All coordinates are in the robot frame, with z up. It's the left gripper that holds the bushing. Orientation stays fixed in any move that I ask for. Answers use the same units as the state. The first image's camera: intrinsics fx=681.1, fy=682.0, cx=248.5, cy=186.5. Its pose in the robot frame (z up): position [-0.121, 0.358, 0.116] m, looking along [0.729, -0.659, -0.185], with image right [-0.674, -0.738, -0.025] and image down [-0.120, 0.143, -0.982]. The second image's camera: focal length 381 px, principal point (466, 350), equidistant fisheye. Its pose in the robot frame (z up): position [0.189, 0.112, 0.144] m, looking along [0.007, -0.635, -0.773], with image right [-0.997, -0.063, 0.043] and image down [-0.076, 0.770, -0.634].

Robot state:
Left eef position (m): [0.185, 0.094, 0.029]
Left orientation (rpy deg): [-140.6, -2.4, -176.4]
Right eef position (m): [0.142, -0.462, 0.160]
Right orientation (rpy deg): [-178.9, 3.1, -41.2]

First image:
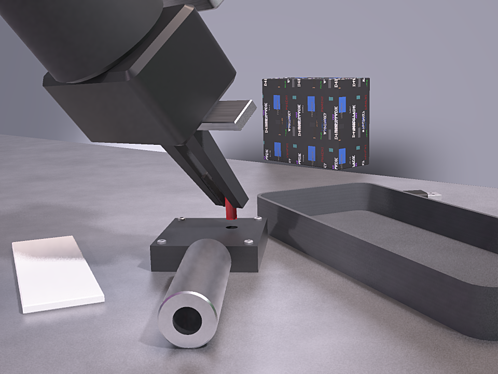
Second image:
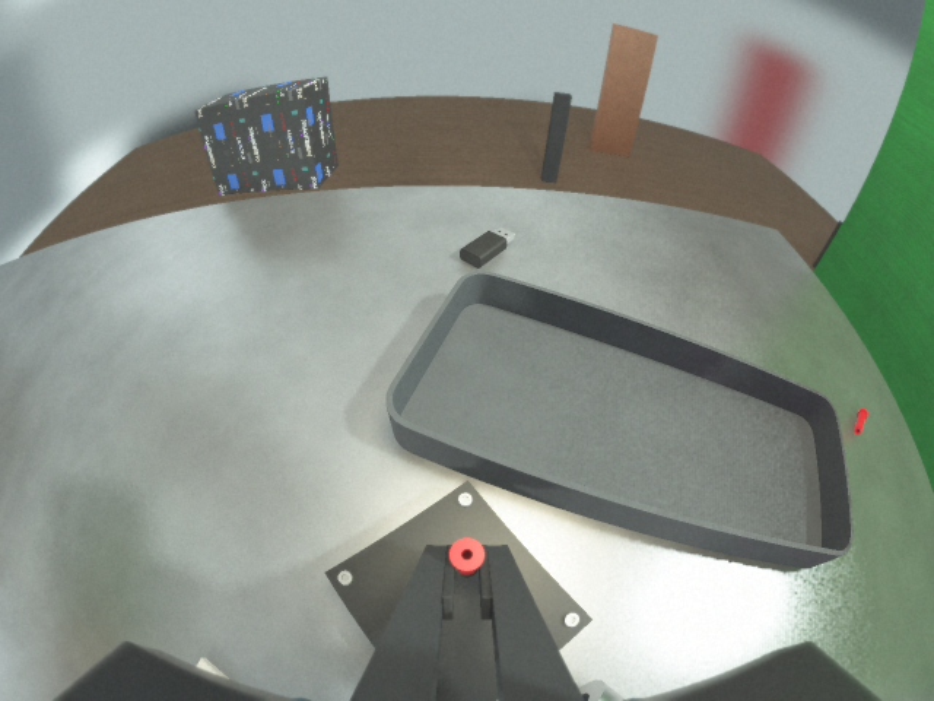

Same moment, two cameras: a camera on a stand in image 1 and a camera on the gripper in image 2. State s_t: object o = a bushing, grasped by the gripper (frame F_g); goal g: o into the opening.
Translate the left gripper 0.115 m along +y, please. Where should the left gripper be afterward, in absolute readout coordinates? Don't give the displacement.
[0.185, 0.209, 0.029]
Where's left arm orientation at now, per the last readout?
[-140.6, -2.4, -176.4]
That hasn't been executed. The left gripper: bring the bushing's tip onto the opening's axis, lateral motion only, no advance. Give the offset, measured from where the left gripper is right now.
[0.000, 0.000, 0.000]
